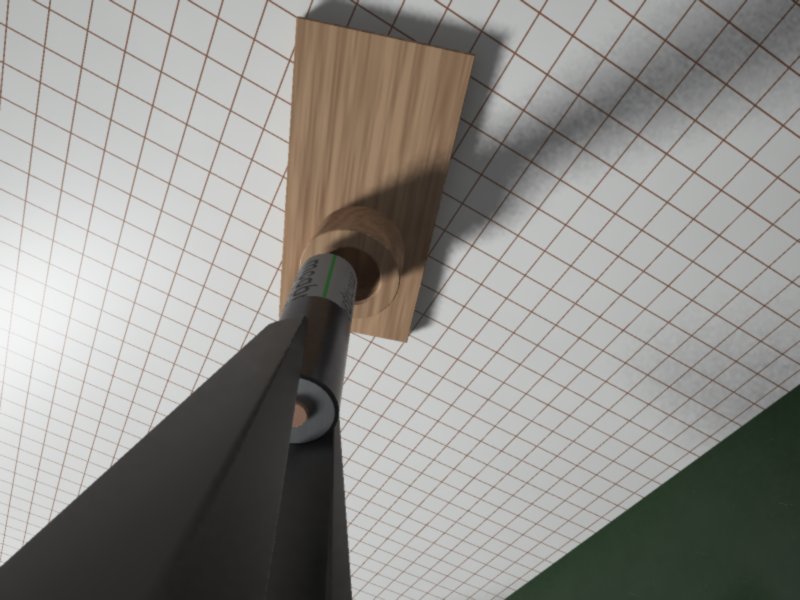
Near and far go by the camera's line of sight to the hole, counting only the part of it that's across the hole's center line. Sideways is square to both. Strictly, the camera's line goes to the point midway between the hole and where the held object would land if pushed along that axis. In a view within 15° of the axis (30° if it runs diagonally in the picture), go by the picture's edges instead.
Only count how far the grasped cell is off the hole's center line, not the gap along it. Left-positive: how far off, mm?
6.7 mm
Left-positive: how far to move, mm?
-6.7 mm
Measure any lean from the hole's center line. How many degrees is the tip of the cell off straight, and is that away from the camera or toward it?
6°, away from the camera
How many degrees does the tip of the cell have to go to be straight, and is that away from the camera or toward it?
6°, toward the camera
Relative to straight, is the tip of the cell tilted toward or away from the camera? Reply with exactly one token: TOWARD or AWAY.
AWAY
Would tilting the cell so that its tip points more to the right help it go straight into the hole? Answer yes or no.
yes
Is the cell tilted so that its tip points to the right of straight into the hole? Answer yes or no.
no
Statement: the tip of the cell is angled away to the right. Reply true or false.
false
